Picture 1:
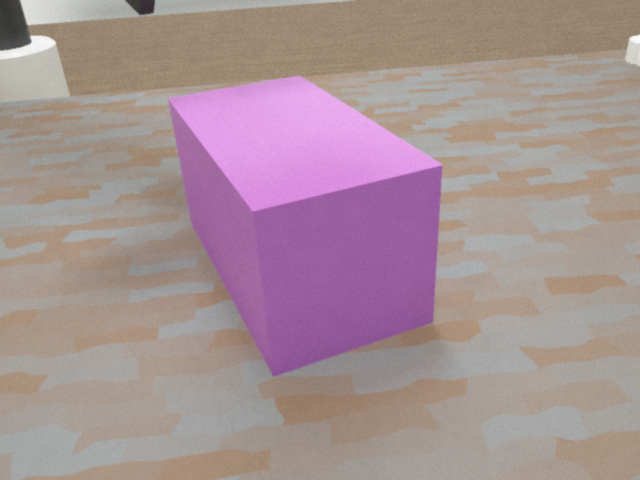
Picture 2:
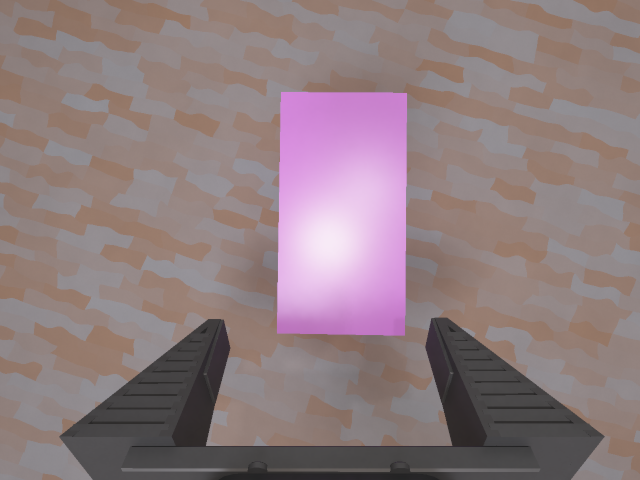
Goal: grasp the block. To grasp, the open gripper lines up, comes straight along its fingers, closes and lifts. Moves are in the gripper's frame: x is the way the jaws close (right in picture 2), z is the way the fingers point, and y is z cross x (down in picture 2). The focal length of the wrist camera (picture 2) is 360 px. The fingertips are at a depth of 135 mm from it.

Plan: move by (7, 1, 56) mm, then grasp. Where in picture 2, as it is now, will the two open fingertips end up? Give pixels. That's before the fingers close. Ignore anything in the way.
(266, 249) and (415, 248)

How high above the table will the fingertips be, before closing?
56 mm

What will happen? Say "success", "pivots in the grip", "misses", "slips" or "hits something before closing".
success
